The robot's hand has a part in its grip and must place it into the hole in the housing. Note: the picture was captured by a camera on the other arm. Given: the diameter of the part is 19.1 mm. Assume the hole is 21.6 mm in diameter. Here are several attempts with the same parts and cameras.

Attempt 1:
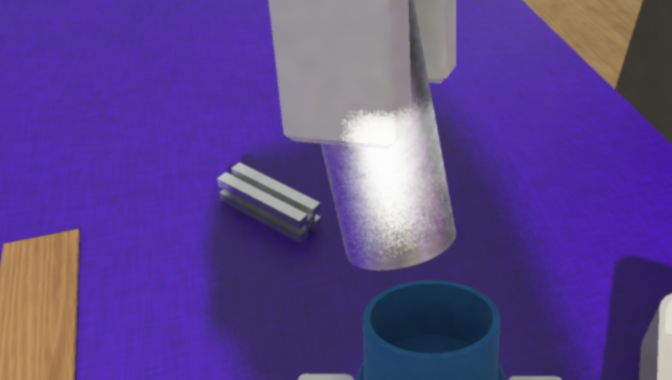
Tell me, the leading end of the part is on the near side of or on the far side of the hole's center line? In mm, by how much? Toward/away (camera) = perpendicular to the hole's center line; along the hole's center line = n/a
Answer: far side, 1.8 mm

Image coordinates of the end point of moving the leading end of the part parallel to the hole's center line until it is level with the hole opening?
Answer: (401, 309)

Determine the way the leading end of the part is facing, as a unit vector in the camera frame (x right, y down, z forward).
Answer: [0.17, 0.95, 0.26]

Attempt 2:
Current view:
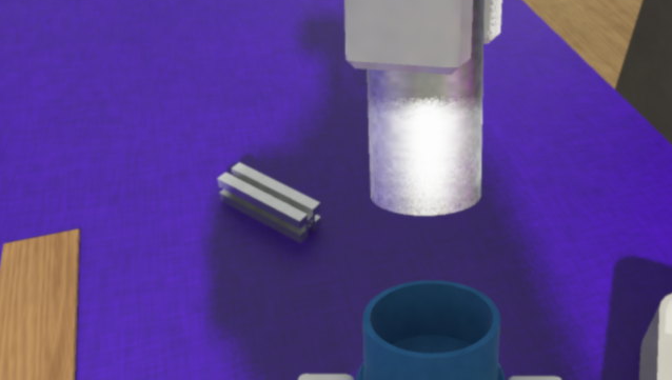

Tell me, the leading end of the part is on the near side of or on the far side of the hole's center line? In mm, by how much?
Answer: far side, 4.8 mm

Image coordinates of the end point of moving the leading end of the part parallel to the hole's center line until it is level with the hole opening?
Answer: (424, 300)

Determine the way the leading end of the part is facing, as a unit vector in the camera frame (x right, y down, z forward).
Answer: [0.00, 0.97, 0.26]

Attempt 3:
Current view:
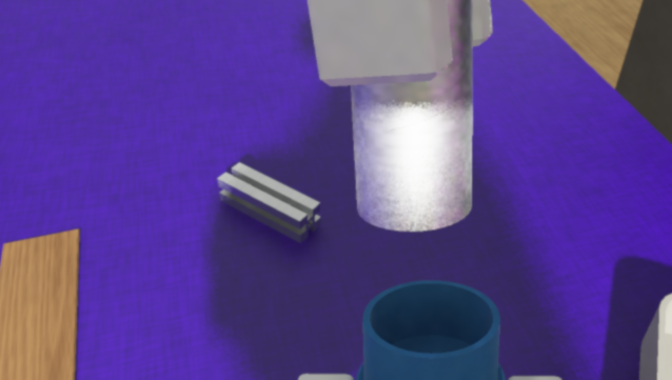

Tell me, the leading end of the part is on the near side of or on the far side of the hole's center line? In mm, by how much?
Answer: far side, 0.8 mm

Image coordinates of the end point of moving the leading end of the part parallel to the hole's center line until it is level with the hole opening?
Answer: (414, 312)

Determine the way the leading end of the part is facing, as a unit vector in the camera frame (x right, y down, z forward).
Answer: [0.01, 0.95, 0.30]

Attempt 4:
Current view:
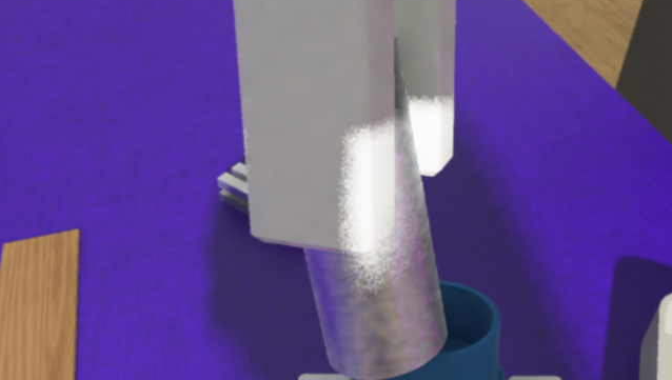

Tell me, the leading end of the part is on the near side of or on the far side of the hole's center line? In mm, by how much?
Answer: near side, 9.9 mm

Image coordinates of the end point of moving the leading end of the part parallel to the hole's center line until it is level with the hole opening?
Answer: (387, 350)

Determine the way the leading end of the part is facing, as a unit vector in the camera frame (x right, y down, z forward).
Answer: [0.15, 0.96, 0.24]

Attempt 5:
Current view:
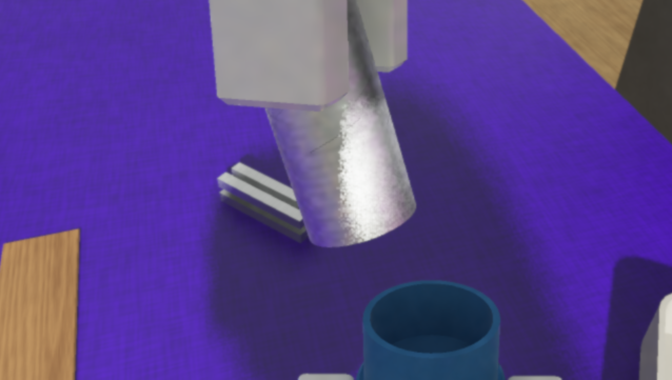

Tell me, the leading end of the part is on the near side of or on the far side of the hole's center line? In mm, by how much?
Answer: far side, 4.2 mm

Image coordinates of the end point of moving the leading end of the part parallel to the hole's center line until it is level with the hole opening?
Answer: (364, 303)

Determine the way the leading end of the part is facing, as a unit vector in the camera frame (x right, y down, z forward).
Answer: [0.25, 0.94, 0.24]

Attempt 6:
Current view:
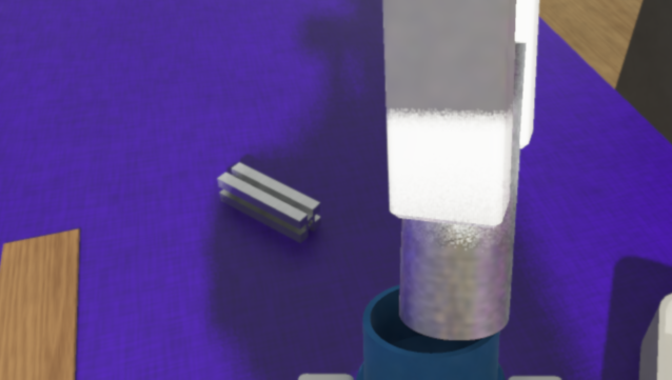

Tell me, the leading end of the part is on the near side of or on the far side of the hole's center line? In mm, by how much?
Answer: near side, 0.8 mm

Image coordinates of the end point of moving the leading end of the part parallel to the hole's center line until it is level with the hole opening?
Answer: (453, 318)

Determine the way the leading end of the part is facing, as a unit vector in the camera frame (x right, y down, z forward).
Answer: [-0.04, 0.98, 0.17]

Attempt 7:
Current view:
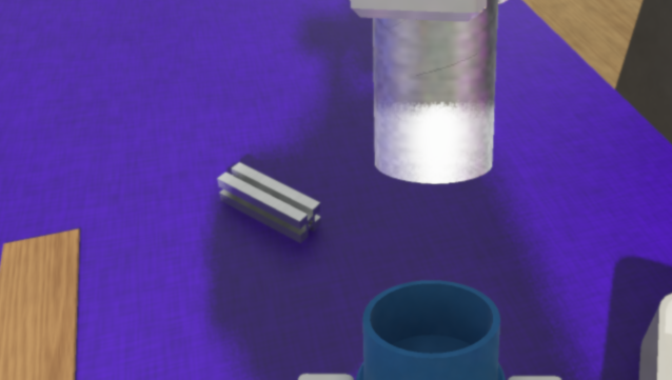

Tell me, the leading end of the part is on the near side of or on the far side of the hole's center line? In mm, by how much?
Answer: 0.0 mm

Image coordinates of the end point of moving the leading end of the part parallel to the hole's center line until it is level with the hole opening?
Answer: (431, 315)

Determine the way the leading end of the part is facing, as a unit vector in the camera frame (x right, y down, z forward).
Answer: [-0.02, 0.96, 0.27]

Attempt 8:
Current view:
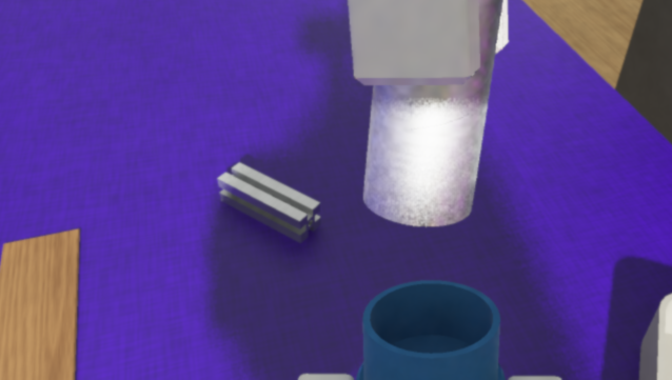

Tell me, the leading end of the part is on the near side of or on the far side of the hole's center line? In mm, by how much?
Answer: far side, 5.4 mm

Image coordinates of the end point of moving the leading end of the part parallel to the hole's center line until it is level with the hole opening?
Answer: (417, 298)

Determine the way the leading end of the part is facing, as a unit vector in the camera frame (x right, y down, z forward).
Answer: [-0.12, 0.94, 0.32]
